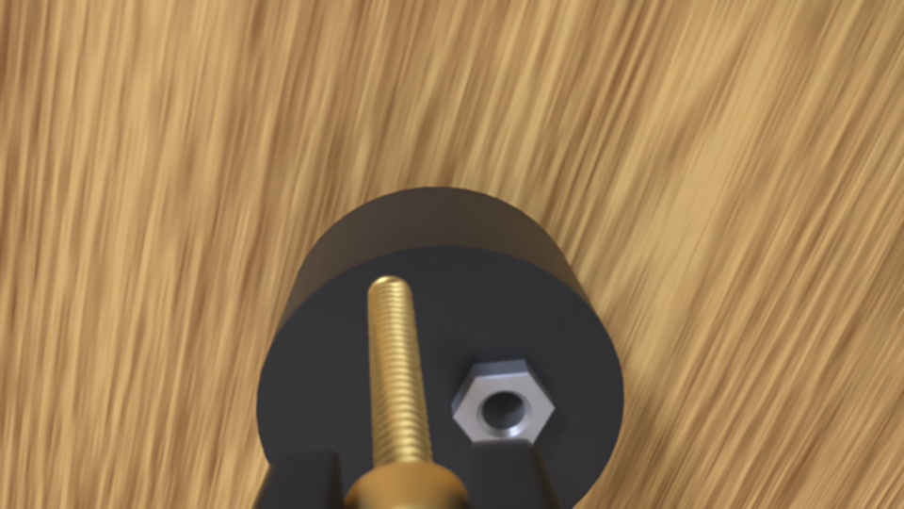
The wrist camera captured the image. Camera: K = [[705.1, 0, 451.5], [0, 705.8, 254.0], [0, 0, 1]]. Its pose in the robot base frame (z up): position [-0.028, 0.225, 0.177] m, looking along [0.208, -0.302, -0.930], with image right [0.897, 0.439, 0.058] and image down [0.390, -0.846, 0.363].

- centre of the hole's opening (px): (504, 414)
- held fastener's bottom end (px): (389, 293)
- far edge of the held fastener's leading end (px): (392, 311)
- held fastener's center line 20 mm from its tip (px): (394, 360)
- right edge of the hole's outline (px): (526, 411)
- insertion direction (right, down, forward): [-0.06, -0.36, 0.93]
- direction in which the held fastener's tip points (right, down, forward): [-0.12, -0.48, 0.87]
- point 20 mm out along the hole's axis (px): (517, 475)
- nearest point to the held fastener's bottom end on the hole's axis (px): (509, 439)
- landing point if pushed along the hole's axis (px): (390, 275)
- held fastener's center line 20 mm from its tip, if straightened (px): (386, 346)
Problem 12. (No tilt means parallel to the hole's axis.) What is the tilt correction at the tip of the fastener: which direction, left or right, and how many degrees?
Right, 3°
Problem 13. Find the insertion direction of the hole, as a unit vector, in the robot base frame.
[0.00, 0.00, -1.00]
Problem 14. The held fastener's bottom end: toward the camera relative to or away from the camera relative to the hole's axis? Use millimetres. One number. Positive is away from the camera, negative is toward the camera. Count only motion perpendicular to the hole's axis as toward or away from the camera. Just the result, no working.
-35.0
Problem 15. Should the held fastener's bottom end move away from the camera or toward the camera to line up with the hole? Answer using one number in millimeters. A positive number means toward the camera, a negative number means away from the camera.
-35.0
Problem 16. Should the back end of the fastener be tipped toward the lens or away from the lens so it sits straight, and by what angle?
Toward the lens, 8°
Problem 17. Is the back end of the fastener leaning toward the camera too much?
No
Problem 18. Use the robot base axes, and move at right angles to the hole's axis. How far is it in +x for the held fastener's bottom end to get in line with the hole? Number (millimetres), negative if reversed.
35.3
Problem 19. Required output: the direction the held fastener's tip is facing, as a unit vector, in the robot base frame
[-0.11, 0.09, -0.99]
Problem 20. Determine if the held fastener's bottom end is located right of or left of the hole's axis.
left
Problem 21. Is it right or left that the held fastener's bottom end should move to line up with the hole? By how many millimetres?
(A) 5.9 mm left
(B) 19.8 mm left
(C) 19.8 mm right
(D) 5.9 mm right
C
